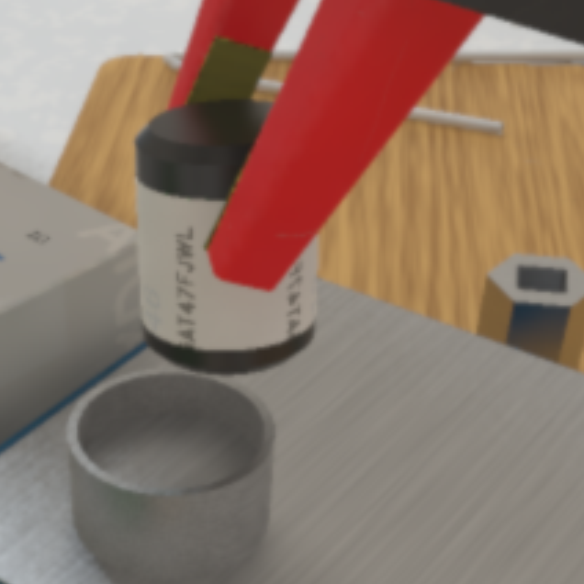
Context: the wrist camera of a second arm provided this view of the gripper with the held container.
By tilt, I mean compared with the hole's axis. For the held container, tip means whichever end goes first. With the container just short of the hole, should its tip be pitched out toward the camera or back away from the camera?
Back away from the camera

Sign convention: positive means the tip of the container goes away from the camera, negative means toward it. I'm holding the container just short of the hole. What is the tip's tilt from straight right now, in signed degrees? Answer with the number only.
-8

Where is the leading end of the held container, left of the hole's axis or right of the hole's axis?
Right

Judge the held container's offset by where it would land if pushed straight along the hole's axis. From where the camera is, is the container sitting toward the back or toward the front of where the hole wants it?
back

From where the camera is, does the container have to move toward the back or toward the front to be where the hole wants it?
front

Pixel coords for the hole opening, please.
[170, 427]

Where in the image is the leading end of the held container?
[228, 342]

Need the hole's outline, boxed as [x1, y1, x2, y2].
[77, 373, 264, 488]

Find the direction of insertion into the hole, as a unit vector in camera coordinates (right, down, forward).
[0.05, 0.77, 0.63]

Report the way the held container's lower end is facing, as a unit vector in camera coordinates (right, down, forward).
[0.07, 0.86, 0.51]

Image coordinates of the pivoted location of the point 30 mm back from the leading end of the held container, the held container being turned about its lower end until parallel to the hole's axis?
[234, 155]

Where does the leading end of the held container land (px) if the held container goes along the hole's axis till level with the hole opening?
[226, 401]

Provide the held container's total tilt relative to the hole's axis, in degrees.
8°
